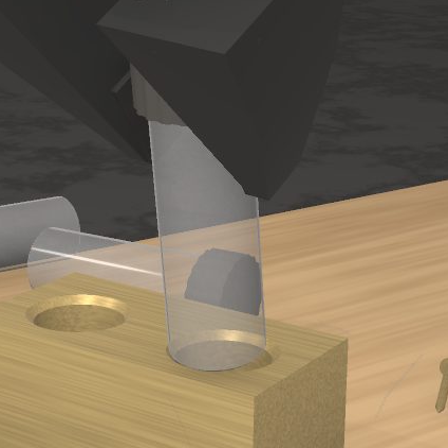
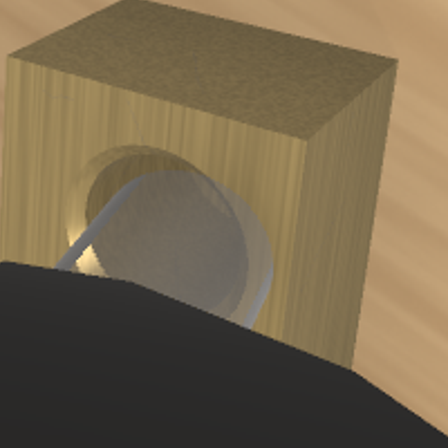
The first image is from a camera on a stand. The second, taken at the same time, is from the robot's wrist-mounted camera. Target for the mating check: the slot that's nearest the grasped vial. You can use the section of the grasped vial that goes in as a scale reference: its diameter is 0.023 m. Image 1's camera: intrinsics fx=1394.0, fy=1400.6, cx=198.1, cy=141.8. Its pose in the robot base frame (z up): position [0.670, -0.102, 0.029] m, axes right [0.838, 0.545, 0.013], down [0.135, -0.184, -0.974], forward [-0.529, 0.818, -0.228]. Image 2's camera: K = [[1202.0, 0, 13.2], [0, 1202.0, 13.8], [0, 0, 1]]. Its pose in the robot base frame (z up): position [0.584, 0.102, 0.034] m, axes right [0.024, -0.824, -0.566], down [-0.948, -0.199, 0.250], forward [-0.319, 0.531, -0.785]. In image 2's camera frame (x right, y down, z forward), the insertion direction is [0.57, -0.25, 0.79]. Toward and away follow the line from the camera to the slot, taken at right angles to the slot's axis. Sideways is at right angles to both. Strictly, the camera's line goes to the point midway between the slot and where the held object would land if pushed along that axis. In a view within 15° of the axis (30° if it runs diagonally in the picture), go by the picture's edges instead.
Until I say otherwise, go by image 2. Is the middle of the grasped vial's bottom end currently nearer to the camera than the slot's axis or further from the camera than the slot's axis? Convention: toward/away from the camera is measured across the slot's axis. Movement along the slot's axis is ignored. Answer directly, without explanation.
Nearer
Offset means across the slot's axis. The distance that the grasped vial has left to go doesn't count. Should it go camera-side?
No.
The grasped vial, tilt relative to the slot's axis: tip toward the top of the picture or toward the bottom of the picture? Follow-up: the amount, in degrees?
Up, 8°
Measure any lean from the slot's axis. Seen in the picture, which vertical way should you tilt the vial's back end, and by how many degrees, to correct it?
Up, 8°
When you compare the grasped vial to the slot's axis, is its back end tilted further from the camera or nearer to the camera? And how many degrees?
Nearer, 7°
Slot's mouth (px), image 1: (223, 350)
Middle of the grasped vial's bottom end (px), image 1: (217, 347)
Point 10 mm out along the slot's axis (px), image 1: (223, 310)
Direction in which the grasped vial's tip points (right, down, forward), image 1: [0.07, 0.92, 0.38]
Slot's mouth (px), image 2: (152, 242)
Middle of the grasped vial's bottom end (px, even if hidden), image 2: (185, 250)
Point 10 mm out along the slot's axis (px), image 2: (115, 273)
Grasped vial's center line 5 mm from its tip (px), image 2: (174, 267)
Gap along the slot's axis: 3 mm
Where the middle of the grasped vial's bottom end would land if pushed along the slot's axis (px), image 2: (197, 240)
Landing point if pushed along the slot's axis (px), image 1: (217, 360)
